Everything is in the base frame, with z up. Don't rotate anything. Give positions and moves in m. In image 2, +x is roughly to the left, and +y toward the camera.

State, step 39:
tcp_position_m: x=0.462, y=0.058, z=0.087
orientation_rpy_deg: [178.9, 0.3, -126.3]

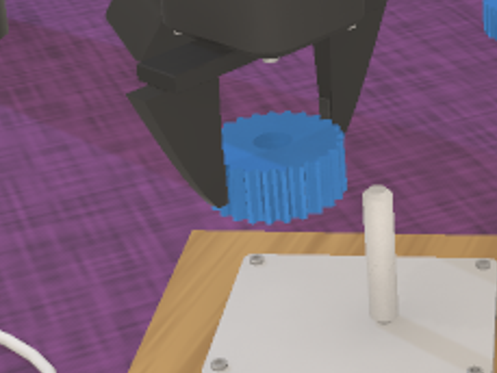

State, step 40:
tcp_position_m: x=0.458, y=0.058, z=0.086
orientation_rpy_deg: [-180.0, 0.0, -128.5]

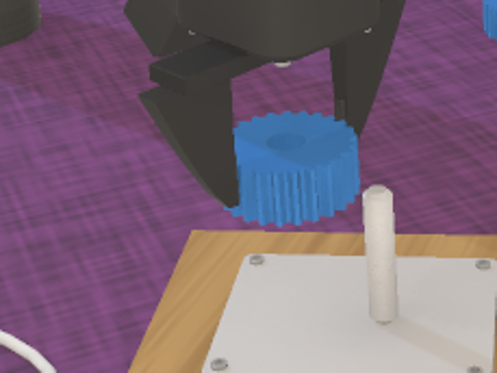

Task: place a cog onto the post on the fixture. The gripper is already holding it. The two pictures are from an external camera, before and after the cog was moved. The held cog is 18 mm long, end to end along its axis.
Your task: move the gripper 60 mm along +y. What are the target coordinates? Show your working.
Now at x=0.458, y=0.058, z=0.086
Move by x=0.000, y=0.060, z=0.000
x: 0.458 + 0.000 = 0.458
y: 0.058 + 0.060 = 0.118
z: 0.086 + 0.000 = 0.086
Answer: x=0.458, y=0.118, z=0.086
